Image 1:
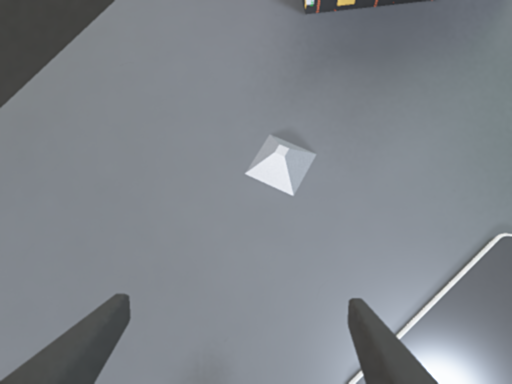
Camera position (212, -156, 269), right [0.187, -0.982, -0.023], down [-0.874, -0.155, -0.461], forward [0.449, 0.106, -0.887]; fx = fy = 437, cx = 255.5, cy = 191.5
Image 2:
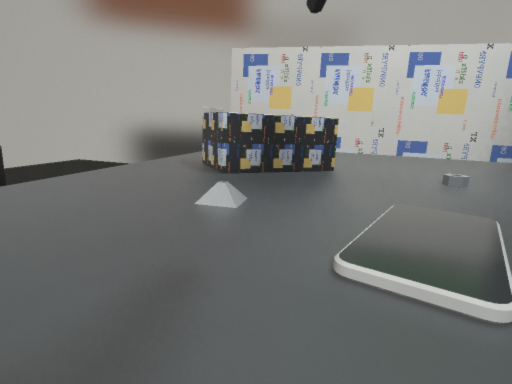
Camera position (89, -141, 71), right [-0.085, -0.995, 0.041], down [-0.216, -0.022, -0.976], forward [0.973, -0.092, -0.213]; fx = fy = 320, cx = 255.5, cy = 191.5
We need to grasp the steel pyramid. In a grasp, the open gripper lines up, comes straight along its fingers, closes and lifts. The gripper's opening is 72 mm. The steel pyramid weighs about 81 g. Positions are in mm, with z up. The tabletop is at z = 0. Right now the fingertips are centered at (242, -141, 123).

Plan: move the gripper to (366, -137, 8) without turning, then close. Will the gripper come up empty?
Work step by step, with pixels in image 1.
Open fingertips: (227, 167) and (331, 168)
Their height above the table: 8 mm
Way in: clear.
The fingers overlap it by 5 mm from their tips.
They meet a corner or a slope.
That's too steep for friction to hold.
Answer: Yes.

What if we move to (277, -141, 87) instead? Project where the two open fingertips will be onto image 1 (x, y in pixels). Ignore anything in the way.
(177, 247) and (341, 249)

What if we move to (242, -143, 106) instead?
(149, 318) and (347, 323)

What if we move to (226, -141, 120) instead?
(116, 359) and (341, 365)

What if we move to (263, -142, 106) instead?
(162, 265) and (349, 268)
